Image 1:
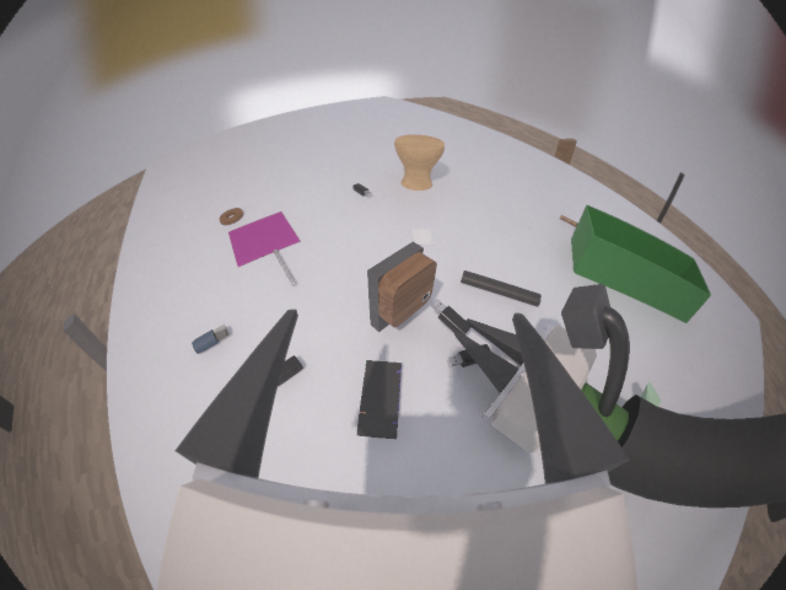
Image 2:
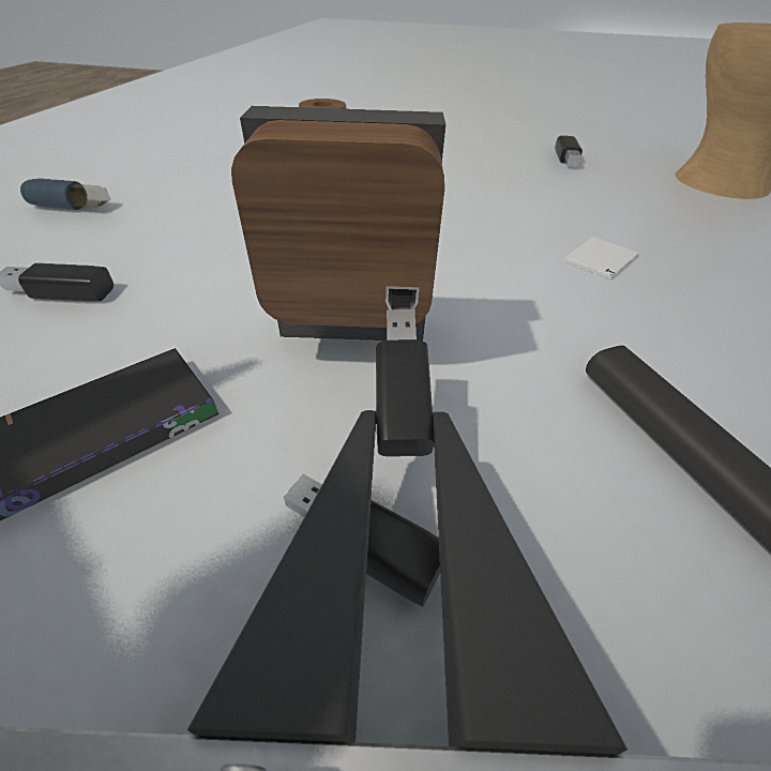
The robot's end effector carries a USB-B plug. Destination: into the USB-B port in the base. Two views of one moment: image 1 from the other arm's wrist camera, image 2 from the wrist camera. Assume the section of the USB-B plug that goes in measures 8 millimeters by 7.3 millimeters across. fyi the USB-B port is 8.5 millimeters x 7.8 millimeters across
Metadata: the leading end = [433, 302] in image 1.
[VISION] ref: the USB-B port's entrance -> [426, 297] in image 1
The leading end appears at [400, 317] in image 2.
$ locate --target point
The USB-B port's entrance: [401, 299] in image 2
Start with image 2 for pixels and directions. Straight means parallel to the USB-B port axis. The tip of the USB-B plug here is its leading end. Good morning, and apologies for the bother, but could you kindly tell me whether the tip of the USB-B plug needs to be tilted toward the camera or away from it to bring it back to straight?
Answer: Away

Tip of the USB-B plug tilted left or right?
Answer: Left

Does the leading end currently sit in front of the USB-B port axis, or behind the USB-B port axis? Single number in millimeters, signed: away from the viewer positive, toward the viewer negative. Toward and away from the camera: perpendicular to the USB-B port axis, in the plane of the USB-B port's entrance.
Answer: -0.4

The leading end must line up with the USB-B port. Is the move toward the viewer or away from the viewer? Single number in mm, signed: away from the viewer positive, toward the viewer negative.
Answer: 0.4

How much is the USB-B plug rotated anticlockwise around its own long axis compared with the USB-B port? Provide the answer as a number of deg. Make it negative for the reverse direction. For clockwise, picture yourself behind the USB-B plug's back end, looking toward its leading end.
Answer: 2

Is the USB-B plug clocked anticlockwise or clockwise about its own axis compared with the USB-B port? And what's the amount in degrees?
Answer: anticlockwise, 2 degrees
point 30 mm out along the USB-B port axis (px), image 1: [450, 315]
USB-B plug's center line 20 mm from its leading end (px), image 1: [449, 317]
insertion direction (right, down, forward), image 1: [-0.71, -0.54, 0.46]
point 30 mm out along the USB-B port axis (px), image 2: [401, 364]
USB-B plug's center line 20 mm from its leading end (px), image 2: [402, 374]
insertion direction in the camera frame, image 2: [0.03, -0.70, 0.71]
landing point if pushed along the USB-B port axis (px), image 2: [400, 298]
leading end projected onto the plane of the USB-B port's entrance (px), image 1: [425, 297]
